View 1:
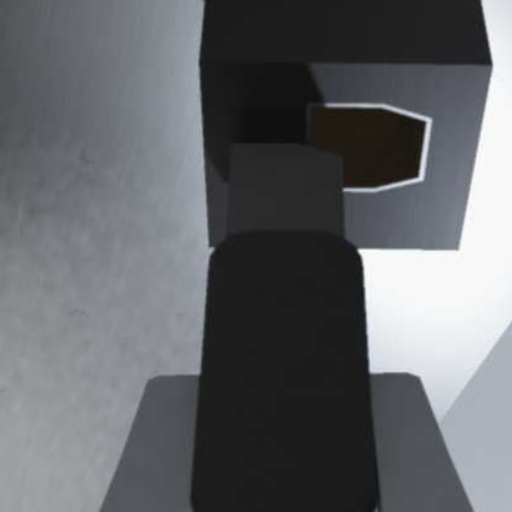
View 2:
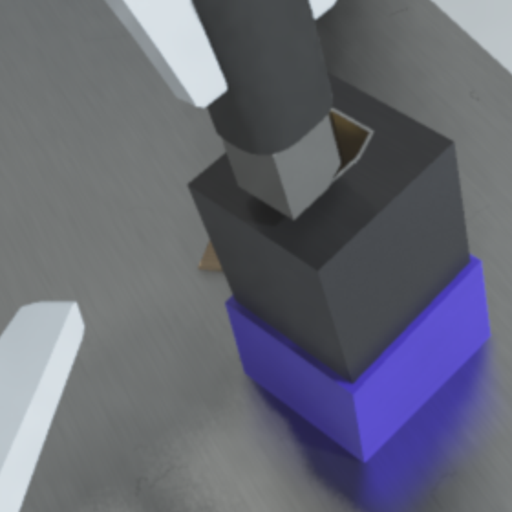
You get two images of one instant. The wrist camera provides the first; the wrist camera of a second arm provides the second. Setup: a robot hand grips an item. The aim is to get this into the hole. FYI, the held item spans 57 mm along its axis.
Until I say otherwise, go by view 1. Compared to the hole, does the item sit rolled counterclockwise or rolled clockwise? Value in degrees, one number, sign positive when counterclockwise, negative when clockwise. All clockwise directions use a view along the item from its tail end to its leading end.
1.1
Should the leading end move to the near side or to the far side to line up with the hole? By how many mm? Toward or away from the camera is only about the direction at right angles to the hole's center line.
near side, 2.9 mm
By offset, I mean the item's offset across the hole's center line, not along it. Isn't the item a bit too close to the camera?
No
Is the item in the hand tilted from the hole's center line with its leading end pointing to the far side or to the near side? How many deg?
0.0°
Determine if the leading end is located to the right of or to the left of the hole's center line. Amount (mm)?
left, 11.0 mm
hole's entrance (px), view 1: (366, 149)
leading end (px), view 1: (287, 181)
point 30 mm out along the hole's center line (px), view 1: (376, 317)
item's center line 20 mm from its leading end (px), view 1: (286, 290)
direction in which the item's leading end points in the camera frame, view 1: [0.01, -0.74, 0.67]
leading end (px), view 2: (294, 178)
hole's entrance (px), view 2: (323, 145)
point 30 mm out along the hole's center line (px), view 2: (292, 27)
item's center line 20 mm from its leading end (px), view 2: (270, 101)
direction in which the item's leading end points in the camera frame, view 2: [0.07, 0.65, 0.76]
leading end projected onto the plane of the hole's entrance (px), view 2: (297, 188)
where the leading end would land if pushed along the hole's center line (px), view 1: (287, 167)
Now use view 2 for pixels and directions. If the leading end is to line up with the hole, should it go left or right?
right
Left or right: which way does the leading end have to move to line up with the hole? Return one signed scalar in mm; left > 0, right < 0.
-7.0
